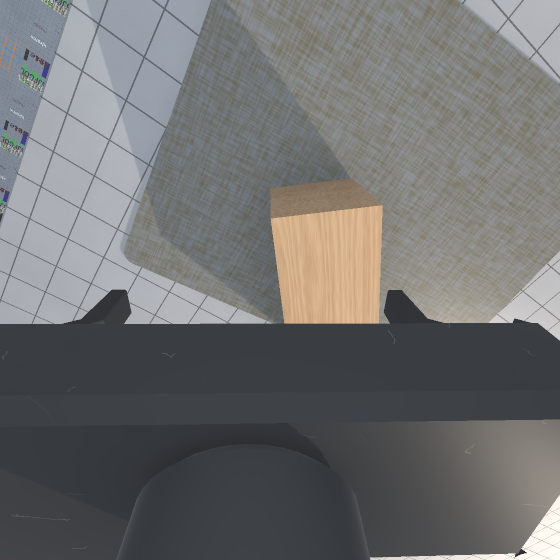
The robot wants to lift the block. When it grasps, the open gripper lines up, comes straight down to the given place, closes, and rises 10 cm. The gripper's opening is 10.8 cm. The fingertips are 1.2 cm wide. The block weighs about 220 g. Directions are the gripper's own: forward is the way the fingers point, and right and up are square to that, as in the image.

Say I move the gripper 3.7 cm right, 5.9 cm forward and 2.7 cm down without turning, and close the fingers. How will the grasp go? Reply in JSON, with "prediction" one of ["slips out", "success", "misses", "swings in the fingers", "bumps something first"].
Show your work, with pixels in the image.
Open fingertips: (235, 289) and (407, 290)
Their height above the table: 3.3 cm
Way in: clear.
The fingers overlap it by 3.1 cm from their tips.
Width at the pads: 5.2 cm
Once gripped, the pads press on it about 5° from head-on.
Weight: about 220 g
Center of mass: (322, 285), 0.4 cm horizontally from the middle of where it's gripped
The pads can hold that.
Answer: {"prediction": "success"}

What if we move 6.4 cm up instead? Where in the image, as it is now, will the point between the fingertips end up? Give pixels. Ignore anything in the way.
(257, 135)

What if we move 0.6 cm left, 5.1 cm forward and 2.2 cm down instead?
(252, 288)

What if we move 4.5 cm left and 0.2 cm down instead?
(152, 305)

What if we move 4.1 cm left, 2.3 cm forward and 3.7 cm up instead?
(163, 200)
